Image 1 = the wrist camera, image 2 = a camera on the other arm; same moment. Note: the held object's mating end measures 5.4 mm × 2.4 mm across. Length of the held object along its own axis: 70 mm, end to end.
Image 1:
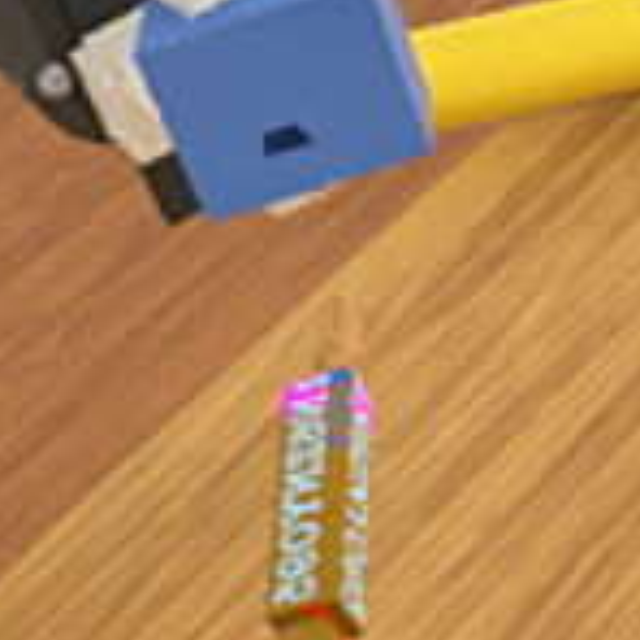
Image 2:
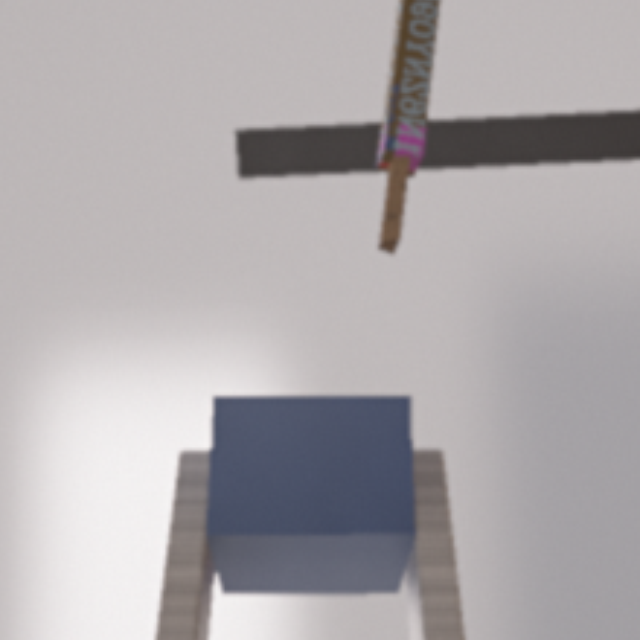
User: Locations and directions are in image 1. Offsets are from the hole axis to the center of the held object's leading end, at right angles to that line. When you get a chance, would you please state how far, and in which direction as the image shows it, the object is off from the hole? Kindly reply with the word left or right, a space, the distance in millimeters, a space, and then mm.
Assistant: right 6 mm
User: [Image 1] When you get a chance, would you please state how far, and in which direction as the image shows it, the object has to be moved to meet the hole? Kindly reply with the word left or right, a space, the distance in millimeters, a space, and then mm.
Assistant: left 6 mm
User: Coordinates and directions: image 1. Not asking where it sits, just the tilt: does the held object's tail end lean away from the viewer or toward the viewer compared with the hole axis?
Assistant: Away
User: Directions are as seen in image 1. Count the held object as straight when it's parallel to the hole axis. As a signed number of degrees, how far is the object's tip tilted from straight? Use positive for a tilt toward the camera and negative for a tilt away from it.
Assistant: +9°
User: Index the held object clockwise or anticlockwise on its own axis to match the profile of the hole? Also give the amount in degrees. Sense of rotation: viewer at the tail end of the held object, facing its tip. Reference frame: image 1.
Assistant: 6° clockwise
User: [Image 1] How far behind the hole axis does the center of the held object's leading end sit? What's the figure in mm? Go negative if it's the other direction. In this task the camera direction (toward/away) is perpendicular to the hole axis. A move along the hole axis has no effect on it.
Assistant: 4
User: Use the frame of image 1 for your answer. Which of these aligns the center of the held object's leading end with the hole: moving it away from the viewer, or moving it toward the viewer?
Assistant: Toward
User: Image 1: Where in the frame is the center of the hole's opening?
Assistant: x=284, y=139
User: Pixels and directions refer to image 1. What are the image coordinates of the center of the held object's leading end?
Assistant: x=335, y=308
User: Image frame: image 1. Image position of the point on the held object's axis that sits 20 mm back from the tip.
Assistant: x=325, y=447
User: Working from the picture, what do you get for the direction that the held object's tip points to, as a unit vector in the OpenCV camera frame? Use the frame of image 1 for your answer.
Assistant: [0.03, -0.70, 0.72]
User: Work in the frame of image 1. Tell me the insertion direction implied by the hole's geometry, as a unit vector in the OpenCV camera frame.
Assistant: [0.00, -0.59, 0.81]
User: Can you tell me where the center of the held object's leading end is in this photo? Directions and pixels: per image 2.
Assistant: x=388, y=246
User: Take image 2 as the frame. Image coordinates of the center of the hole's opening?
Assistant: x=344, y=432
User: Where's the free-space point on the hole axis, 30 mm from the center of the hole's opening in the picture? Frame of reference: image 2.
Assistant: x=343, y=219
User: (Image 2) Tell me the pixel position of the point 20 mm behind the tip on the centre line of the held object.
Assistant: x=404, y=119
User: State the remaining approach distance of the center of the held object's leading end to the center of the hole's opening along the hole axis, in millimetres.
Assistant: 28 mm
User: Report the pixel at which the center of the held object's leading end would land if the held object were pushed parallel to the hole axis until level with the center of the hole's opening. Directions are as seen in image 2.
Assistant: x=393, y=445
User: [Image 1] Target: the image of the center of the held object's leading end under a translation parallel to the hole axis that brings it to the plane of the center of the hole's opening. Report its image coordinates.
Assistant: x=339, y=175
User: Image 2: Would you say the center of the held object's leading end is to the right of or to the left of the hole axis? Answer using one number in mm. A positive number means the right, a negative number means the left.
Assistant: 6
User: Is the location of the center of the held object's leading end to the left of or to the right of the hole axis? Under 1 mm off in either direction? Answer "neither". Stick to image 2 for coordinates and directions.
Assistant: Right
